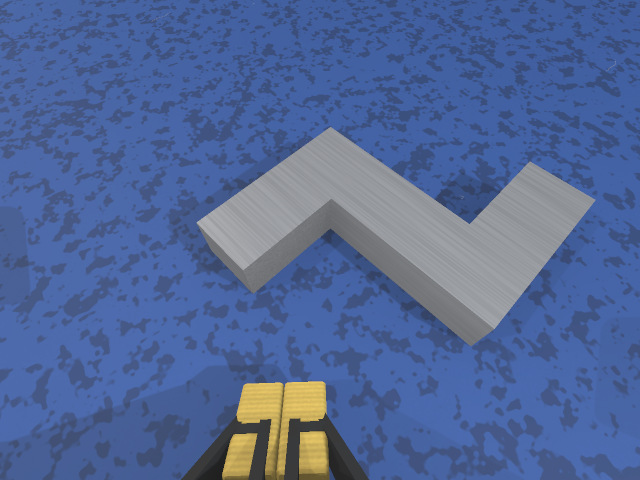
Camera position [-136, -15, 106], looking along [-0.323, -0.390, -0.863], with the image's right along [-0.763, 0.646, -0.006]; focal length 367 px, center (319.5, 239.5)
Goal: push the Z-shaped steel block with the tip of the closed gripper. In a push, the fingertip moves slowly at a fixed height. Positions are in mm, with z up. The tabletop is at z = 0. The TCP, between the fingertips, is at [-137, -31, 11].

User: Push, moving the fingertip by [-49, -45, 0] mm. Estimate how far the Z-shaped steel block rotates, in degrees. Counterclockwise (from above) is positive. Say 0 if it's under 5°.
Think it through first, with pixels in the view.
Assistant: The push goes from [285, 392] to [319, 178].
In the view, it goes mostly up.
The center of mass is at [394, 226]. Projected to the push's height, it's at [395, 221].
The push's line passes left of the center of mass.
Pushing up, left of the center of mass, turns it clockwise.
Answer: -23

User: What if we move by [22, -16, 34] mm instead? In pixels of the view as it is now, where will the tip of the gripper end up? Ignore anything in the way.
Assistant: [96, 377]

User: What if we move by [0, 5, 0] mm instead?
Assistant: [298, 409]

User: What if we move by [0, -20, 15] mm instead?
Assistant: [224, 309]

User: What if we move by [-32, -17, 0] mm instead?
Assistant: [337, 268]
